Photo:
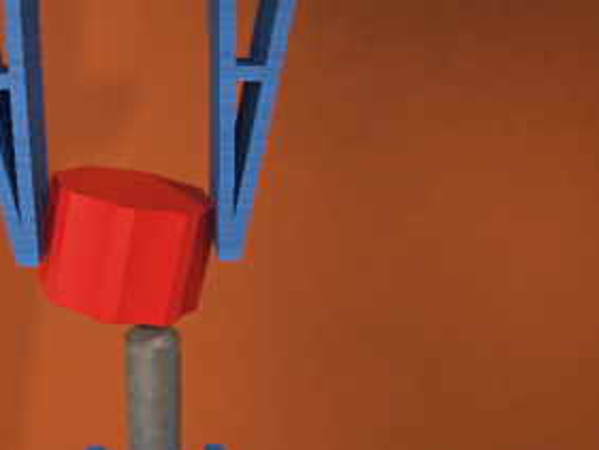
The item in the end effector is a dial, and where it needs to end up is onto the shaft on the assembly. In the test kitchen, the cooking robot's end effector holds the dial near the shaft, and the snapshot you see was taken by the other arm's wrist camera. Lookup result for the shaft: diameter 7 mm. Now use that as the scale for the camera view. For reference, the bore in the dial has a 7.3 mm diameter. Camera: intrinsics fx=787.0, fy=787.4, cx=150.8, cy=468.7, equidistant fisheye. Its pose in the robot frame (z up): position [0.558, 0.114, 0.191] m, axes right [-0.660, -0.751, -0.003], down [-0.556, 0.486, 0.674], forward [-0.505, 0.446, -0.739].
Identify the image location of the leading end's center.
[116, 293]
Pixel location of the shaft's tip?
[151, 323]
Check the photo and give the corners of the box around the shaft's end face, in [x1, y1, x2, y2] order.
[136, 317, 166, 329]
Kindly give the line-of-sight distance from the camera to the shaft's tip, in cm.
9.6 cm
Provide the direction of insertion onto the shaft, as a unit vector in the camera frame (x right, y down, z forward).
[0.02, 0.83, 0.55]
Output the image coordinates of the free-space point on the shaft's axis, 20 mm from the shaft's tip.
[147, 161]
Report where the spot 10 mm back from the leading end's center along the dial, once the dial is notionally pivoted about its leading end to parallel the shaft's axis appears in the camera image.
[113, 213]
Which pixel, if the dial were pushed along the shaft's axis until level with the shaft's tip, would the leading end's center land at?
[117, 323]
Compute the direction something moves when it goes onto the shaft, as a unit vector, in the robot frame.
[-0.76, 0.64, 0.15]
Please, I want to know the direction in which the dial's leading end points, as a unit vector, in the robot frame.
[-0.61, 0.78, 0.15]
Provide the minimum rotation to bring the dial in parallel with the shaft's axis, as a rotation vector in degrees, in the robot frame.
[2, -1, 12]
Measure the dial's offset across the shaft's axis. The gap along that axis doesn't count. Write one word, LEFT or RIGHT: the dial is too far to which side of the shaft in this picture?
LEFT
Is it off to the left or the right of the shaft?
left
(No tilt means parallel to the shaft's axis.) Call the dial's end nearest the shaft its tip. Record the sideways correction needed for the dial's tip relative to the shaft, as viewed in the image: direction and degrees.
Right, 11.9°
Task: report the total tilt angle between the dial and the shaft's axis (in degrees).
11.9
